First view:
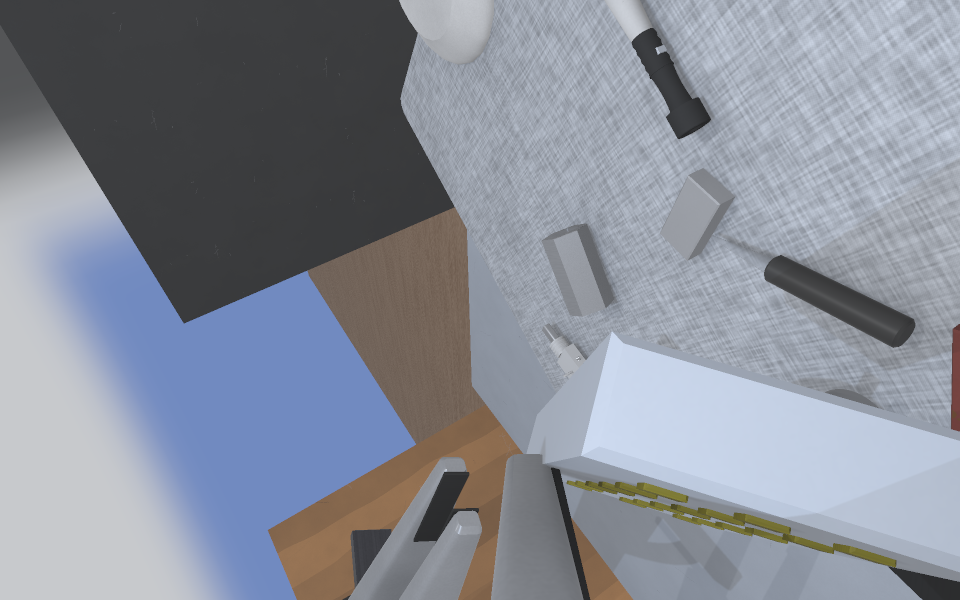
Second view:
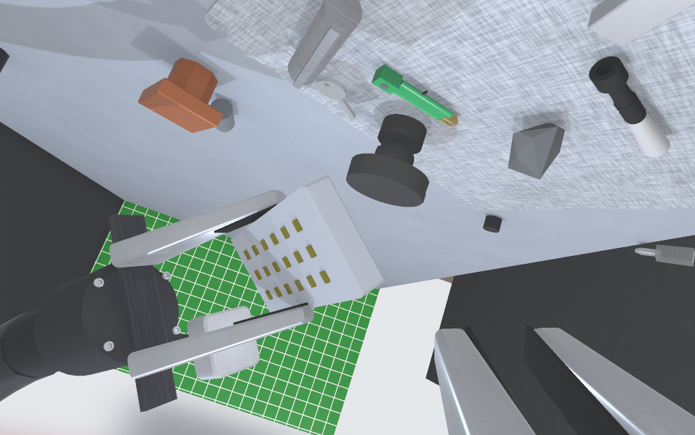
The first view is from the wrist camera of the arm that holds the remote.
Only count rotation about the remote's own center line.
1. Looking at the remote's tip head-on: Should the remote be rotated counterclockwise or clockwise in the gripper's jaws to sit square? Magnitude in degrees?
Clockwise, 17°
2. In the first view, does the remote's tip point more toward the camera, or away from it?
Away
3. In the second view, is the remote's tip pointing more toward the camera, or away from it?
Toward
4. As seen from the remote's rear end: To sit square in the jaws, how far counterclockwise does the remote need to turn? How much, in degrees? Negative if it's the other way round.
17
